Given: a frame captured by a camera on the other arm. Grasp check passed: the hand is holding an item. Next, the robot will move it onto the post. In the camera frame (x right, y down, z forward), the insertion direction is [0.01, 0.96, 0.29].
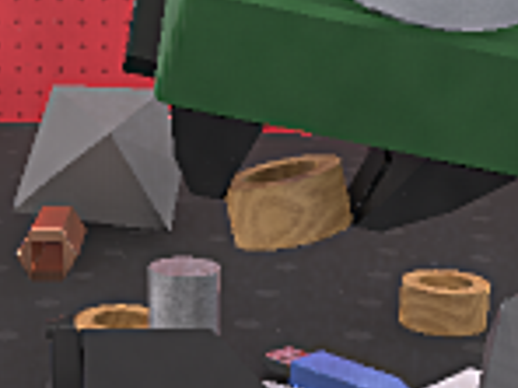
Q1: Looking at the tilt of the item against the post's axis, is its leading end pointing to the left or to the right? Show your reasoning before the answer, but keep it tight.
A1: Leading end at x=293, y=231
10 mm back along its center line: x=285, y=193
If it were straight, that would be at x=295, y=192
The difference has a component of 9.7 px to the left
At about 4.06 px/mm, that's 9.7 / 4.06 = 2.4 mm
Its top leans asin(2.4 / 10) = 14° that way, so its leading end points to the right
Answer: Right

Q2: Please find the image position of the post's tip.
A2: x=184, y=266

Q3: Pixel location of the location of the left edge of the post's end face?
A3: x=149, y=265

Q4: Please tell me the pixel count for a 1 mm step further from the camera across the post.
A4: 1.1

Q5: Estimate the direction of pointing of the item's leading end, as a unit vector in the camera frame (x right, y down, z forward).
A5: [0.25, 0.93, 0.26]

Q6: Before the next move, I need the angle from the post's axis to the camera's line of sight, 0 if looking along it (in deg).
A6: 74

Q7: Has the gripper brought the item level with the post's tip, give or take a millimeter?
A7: No

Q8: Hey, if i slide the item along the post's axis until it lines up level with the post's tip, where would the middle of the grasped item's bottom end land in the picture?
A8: x=291, y=269
